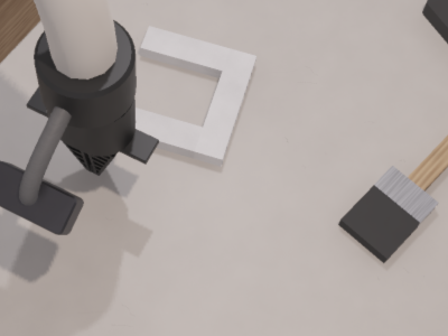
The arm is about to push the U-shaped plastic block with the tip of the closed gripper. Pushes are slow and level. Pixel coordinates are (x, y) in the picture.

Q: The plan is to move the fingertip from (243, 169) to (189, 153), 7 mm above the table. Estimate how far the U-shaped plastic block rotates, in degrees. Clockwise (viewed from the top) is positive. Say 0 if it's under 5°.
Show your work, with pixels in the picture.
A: In the picture, it goes mostly left.
The center of mass is at (193, 97).
The push's line passes below the center of mass.
Pushing left, below the center of mass, turns it clockwise.
Answer: 21
